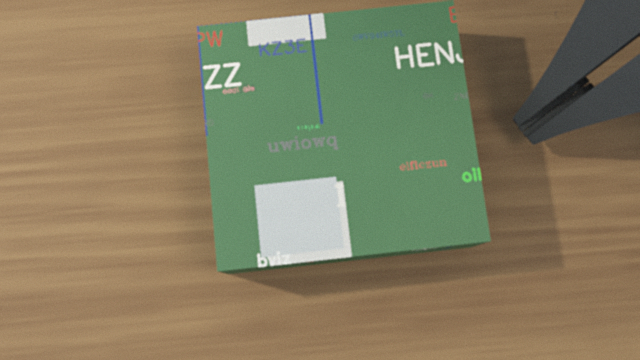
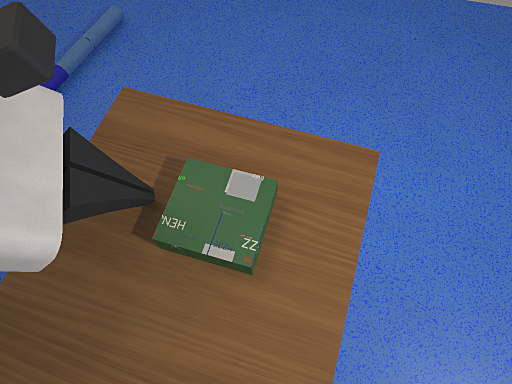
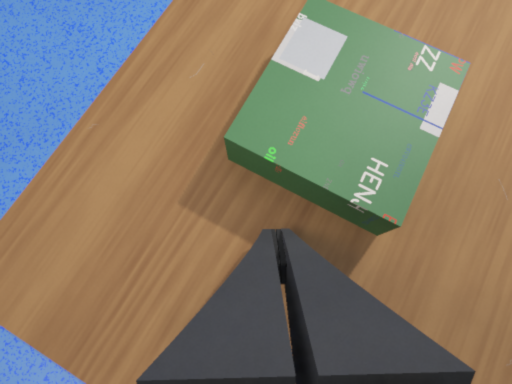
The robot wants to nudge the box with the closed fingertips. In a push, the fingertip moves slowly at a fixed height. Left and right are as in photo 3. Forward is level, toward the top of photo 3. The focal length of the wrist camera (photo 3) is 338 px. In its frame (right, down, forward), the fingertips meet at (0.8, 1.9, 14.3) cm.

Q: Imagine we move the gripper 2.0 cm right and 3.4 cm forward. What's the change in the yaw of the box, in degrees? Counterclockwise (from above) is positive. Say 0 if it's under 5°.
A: 0
